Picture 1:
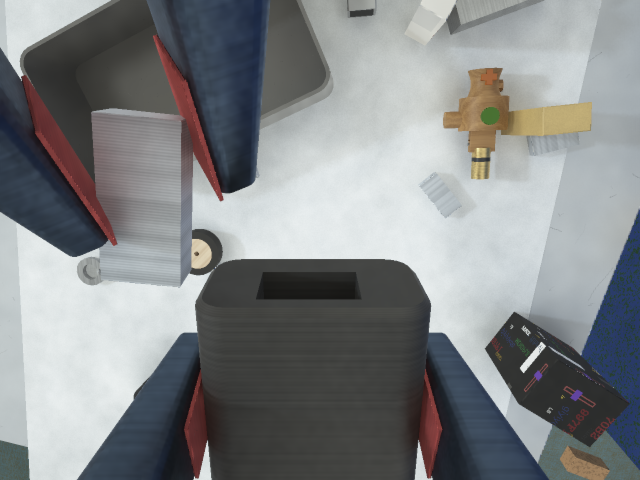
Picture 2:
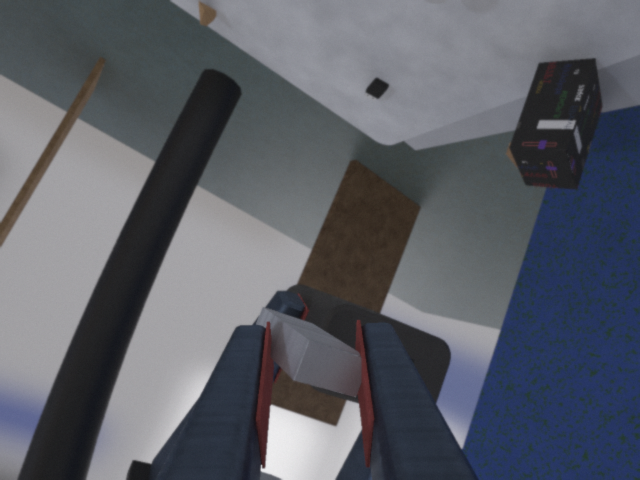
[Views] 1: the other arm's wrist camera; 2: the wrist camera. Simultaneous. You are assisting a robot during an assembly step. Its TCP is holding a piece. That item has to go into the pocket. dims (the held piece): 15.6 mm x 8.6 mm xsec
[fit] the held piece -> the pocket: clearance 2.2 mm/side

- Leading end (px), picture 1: (148, 275)
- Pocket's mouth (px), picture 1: (309, 284)
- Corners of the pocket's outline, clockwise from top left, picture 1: (262, 271), (355, 271), (361, 299), (255, 299)
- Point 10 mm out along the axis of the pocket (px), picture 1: (308, 238)
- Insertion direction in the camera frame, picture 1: [0.00, 0.94, 0.33]
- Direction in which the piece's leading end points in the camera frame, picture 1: [-0.10, 0.94, 0.33]
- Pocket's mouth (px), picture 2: (379, 371)
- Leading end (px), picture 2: (282, 329)
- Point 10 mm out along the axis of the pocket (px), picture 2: (395, 382)
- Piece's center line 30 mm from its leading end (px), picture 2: (328, 365)
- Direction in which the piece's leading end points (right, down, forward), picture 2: [-0.39, -0.07, 0.92]
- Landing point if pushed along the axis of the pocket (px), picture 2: (281, 329)
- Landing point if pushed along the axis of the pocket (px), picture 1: (148, 279)
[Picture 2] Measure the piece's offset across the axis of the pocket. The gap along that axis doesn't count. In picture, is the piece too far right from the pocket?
No
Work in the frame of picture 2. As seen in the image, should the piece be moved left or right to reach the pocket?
Right
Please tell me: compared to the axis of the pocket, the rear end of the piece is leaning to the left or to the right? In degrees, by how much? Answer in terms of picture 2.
Right, 5 degrees
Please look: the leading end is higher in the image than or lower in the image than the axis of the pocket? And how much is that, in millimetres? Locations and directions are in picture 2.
Higher, 14.7 mm
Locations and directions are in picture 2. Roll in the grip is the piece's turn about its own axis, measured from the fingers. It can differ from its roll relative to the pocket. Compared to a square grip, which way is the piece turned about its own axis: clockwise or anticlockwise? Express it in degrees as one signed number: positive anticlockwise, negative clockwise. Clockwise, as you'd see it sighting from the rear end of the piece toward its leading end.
-24
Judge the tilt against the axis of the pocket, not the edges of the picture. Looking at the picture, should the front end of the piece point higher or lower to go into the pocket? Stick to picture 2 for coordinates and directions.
lower
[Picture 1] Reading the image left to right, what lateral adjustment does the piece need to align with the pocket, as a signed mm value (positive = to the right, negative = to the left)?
+32.1 mm
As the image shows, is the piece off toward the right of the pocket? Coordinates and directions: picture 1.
No
